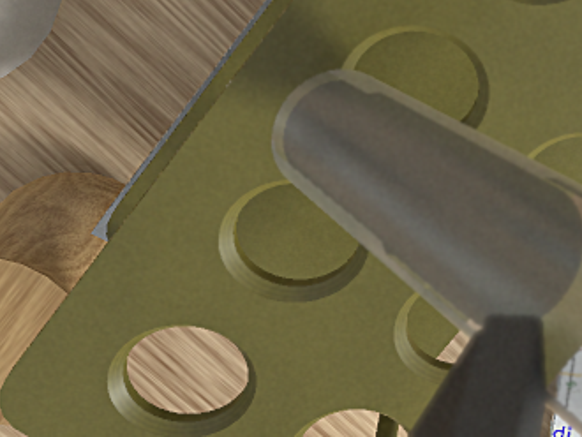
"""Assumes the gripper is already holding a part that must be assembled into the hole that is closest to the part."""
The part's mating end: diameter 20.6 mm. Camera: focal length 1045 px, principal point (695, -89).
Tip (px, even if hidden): (334, 129)
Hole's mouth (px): (413, 93)
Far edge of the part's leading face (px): (327, 185)
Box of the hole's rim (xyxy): [348, 36, 478, 148]
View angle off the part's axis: 24°
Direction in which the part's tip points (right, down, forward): [-0.61, -0.07, 0.79]
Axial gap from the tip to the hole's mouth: 11 mm
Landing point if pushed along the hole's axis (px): (345, 98)

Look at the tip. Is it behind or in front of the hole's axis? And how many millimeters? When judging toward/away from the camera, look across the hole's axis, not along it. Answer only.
Behind, 4 mm

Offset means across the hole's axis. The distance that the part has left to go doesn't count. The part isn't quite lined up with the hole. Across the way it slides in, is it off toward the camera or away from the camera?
away

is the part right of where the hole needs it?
no

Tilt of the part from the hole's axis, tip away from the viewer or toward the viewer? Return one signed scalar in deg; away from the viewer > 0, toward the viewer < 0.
22

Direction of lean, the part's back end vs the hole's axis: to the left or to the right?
Right

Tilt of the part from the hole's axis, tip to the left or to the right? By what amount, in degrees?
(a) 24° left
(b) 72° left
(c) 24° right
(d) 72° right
a
